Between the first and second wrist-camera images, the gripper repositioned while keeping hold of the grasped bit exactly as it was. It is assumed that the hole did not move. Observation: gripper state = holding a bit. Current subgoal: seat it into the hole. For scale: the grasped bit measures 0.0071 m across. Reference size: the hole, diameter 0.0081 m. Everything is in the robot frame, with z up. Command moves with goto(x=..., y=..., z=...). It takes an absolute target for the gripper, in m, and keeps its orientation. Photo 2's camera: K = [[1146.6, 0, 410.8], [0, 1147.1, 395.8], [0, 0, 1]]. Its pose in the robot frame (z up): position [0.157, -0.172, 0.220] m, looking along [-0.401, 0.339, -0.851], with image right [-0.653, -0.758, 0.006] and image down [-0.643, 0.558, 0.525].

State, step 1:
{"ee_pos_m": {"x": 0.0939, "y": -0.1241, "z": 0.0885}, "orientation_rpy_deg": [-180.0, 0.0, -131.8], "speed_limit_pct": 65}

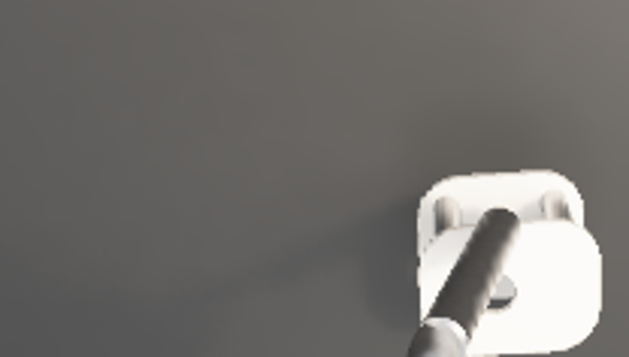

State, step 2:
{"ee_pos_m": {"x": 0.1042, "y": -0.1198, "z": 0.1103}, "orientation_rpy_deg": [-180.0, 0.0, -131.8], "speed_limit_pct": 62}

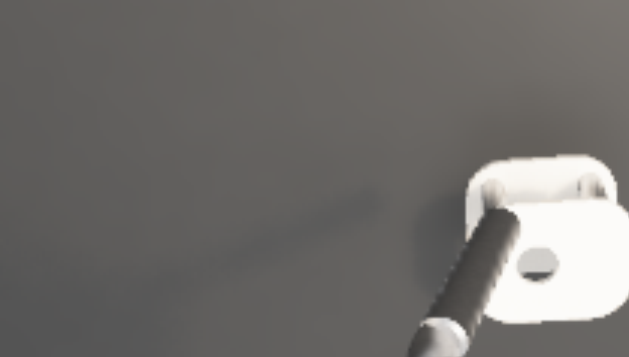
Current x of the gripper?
0.1042
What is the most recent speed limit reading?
62%
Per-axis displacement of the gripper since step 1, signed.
{"x": 0.0103, "y": 0.0043, "z": 0.0218}
